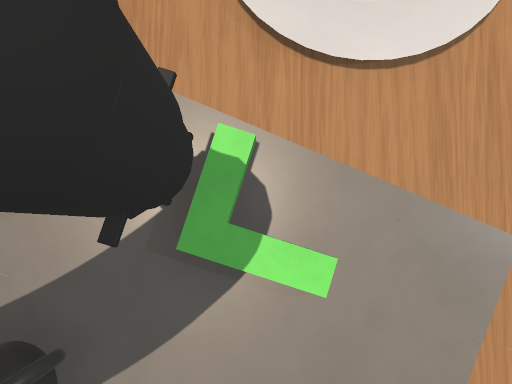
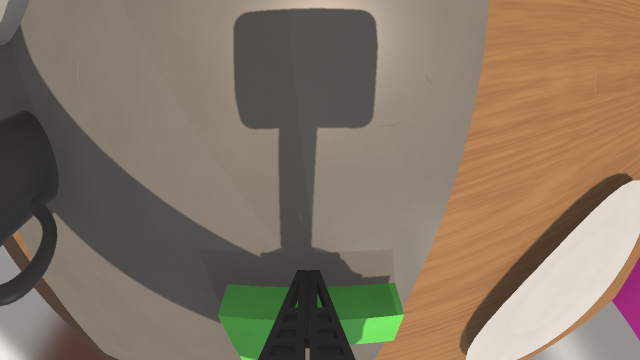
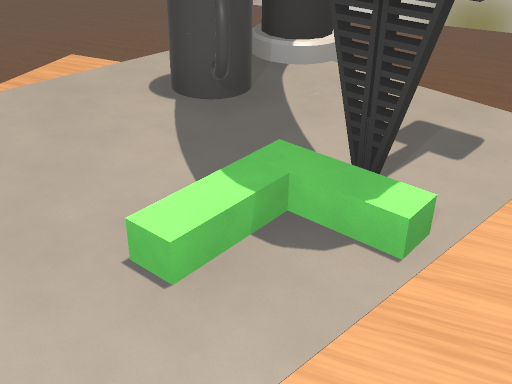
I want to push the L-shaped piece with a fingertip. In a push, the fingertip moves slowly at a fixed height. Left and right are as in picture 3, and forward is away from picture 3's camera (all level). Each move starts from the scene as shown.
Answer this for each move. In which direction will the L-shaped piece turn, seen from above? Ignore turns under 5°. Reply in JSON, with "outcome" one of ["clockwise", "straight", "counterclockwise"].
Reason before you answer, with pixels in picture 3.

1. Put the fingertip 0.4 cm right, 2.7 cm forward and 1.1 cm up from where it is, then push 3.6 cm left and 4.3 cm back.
Center of mass: (280, 202)
Path: (366, 140) to (311, 173)
Looking along the push, its line passes 0.1 cm left of the center of mass.
That leaves almost no lever to turn it.
Answer: {"outcome": "straight"}

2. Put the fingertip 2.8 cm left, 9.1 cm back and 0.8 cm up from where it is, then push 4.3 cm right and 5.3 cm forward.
Center of mass: (280, 202)
Path: (337, 261) to (410, 200)
Looking along the push, its line passes 5.2 cm right of the center of mass.
Pushing on the right turns it counterclockwise.
Answer: {"outcome": "counterclockwise"}
